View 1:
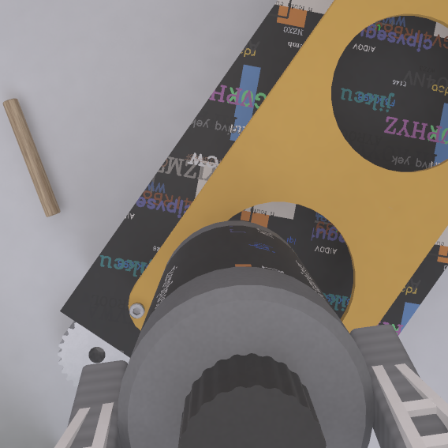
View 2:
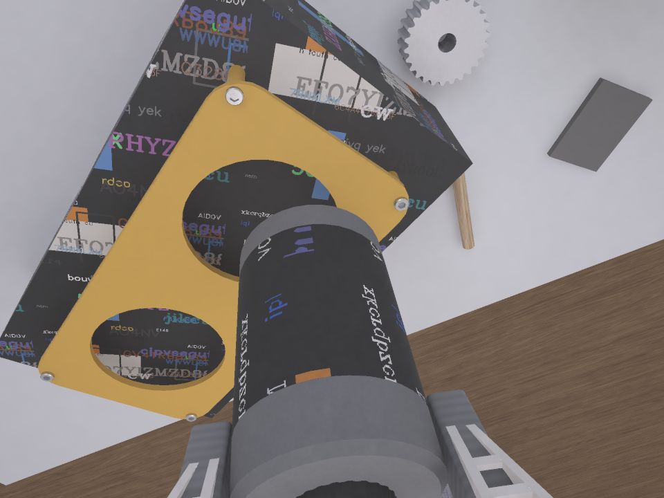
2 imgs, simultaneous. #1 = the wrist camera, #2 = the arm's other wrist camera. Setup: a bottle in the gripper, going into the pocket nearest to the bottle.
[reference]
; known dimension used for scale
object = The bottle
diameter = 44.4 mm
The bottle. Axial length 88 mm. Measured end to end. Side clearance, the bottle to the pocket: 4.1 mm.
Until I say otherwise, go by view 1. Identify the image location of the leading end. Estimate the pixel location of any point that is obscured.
(233, 291)
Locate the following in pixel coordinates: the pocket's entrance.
(277, 280)
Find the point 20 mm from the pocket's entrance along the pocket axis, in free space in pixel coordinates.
(285, 297)
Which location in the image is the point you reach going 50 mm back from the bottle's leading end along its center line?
(241, 356)
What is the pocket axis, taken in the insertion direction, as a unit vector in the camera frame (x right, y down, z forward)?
[-0.05, -0.05, 1.00]
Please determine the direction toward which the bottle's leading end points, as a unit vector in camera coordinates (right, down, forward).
[-0.05, -0.05, 1.00]
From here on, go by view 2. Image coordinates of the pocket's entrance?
(262, 228)
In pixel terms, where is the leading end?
(311, 258)
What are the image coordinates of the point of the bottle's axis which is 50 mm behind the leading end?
(327, 393)
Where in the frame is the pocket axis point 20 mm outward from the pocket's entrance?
(262, 267)
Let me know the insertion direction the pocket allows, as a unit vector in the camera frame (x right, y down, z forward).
[-0.11, -0.64, 0.76]
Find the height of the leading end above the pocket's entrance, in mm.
16 mm
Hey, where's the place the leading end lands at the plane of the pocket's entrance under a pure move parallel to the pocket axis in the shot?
(307, 228)
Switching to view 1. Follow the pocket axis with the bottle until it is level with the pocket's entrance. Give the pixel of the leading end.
(232, 278)
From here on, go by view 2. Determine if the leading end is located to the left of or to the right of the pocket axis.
right
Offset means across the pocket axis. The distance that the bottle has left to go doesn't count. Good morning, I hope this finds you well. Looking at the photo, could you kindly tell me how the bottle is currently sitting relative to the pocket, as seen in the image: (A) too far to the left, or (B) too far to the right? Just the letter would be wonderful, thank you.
B
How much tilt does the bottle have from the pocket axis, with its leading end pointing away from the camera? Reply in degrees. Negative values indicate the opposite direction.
0
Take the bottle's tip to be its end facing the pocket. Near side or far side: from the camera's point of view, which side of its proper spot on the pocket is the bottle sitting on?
Far side
